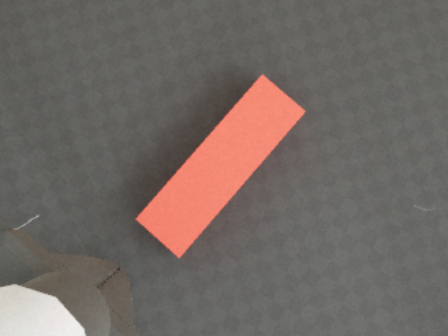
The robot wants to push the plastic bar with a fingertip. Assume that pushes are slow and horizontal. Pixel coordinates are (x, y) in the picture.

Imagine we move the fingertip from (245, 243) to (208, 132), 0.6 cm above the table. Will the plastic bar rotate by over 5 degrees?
Yes.
